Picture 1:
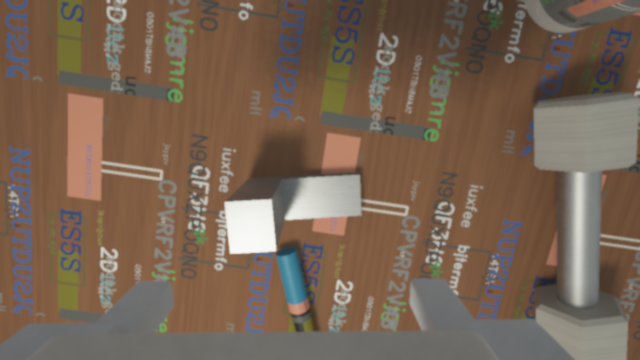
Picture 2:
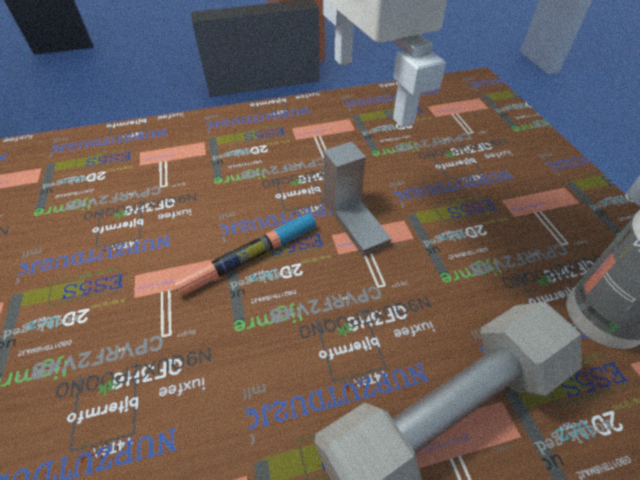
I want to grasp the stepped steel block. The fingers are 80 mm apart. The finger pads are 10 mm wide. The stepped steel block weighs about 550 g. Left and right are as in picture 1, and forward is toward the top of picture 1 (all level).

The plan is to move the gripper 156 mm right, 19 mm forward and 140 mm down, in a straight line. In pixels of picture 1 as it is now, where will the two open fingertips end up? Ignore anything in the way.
(466, 167) and (576, 166)

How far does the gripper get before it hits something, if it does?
About 167 mm
